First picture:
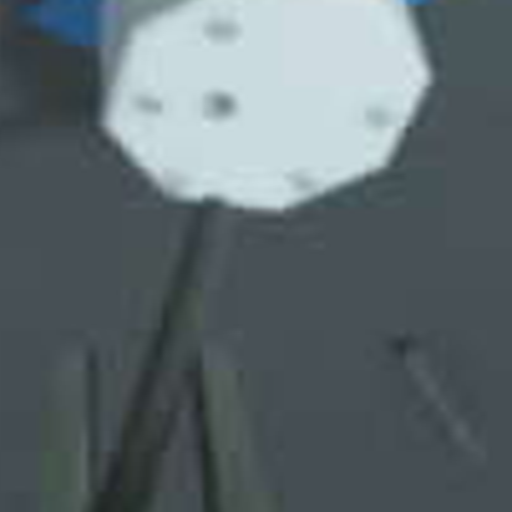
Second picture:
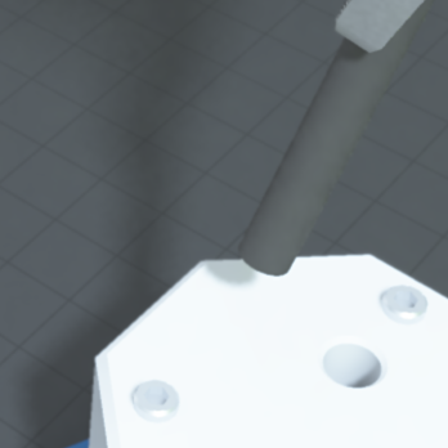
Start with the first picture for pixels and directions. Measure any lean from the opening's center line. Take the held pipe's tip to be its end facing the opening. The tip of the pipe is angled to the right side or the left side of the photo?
It is angled to the right side.

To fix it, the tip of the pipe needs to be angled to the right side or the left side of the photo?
It needs to be angled to the left side.

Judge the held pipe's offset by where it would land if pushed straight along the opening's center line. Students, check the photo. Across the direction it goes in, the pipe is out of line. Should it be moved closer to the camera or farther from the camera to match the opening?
Closer

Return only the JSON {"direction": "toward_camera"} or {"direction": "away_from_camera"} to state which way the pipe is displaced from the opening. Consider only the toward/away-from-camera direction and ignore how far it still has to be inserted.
{"direction": "away_from_camera"}

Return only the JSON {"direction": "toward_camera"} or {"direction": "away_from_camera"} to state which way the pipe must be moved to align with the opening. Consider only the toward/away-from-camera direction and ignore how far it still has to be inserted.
{"direction": "toward_camera"}

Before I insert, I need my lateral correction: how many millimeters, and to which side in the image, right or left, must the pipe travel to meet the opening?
2 mm, right

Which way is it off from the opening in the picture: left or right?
Left

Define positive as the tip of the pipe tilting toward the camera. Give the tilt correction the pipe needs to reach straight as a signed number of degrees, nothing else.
13.6

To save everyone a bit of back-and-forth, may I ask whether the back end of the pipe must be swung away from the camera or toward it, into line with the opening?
Away

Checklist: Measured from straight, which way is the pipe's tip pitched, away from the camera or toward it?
The tip is pitched 13.6° away from the camera.
